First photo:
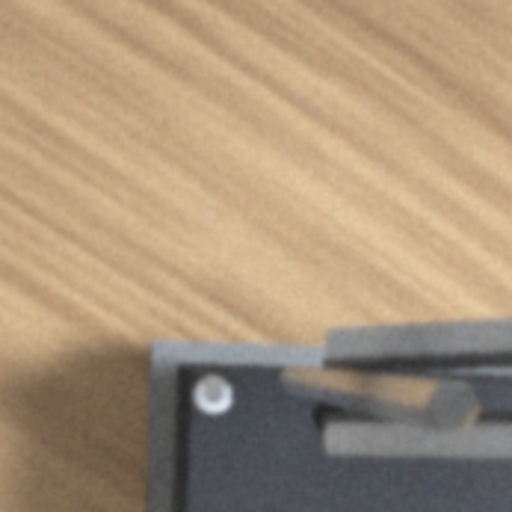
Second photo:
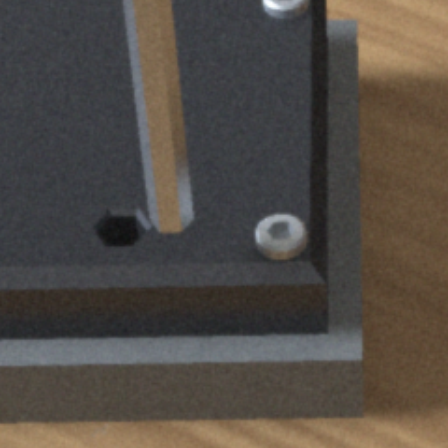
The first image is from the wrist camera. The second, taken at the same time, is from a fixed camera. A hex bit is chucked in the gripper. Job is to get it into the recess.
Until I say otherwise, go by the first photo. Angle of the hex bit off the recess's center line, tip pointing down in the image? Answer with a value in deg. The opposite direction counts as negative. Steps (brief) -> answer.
Tip at x=294, y=378
50 mm back along its center line: x=366, y=391
If it were straight, that would be at x=365, y=363
The difference has a component of 27.8 px down in the image
At about 8.23 px/mm, that's 27.8 / 8.23 = 3.4 mm
Its rear end leans asin(3.4 / 50) = 4° that way, so its tip points up in the image
Answer: -4

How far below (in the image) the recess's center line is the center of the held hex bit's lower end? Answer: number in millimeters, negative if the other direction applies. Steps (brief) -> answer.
Tip at x=294, y=378, recess at x=328, y=415
Gap along the axis ≈ 7.0 mm
Pushed straight in, it lands at x=287, y=379
Its miss has a component of 35.4 px up in the image
Scale that way ≈ 5.84 px/mm
Offset = 35.4 / 5.84 = 6.1 mm
Answer: -6.1

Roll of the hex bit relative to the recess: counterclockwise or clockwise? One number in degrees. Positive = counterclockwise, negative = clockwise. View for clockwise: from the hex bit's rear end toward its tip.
2
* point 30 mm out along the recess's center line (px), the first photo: x=369, y=414
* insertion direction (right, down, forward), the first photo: [-0.17, 0.00, 0.99]
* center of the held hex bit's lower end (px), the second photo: x=171, y=221
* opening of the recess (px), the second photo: x=122, y=227
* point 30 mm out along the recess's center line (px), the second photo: x=95, y=47
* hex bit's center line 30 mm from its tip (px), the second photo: x=149, y=22
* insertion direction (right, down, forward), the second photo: [0.05, 0.66, 0.75]
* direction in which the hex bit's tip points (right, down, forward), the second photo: [0.05, 0.71, 0.71]
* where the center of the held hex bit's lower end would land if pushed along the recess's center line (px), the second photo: x=176, y=260
